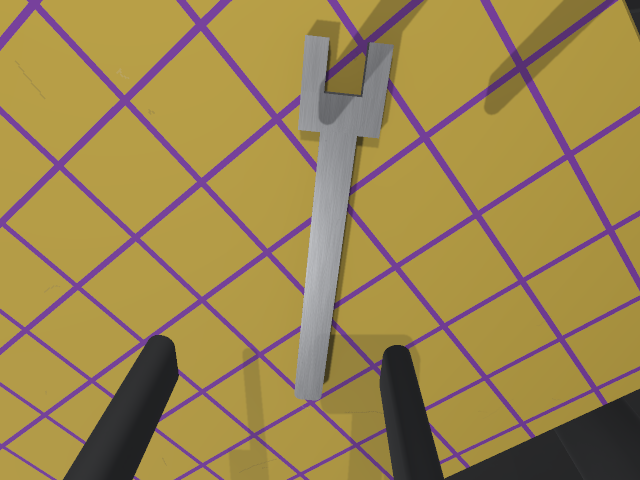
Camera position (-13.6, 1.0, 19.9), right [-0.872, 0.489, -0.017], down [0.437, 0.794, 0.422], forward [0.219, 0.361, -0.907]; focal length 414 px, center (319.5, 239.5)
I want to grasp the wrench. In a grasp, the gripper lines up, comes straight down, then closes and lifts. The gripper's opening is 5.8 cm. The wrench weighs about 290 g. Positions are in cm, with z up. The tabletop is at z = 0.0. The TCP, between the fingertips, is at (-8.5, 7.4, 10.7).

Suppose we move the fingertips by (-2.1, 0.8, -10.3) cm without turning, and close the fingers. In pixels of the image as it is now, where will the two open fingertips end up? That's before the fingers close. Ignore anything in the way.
(287, 216) and (401, 221)

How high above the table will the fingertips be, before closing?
0.4 cm

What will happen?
It's held firmly, and lifts cleanly.
